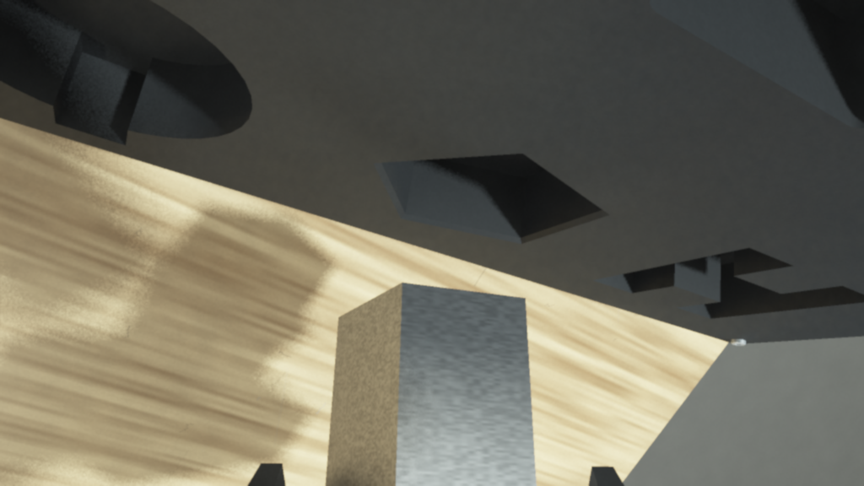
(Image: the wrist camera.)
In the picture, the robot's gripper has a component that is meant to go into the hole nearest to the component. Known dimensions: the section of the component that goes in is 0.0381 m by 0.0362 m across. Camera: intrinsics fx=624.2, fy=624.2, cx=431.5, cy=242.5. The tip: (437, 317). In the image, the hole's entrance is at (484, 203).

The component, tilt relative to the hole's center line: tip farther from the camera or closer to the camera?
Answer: Farther
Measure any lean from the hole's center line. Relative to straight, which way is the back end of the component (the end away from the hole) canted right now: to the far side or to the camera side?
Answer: Camera side
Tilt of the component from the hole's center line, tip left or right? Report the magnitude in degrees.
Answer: 8 degrees left
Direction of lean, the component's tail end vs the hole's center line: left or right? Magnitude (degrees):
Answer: 8 degrees right
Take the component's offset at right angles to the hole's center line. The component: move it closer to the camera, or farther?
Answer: Closer
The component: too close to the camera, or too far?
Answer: Too far
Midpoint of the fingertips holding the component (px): (436, 478)
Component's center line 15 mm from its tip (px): (437, 392)
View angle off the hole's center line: 68 degrees
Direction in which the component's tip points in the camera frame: [0.01, -0.90, 0.43]
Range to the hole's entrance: 12.3 cm
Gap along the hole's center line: 0.0221 m
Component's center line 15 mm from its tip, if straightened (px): (425, 393)
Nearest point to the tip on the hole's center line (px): (468, 312)
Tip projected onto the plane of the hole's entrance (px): (453, 216)
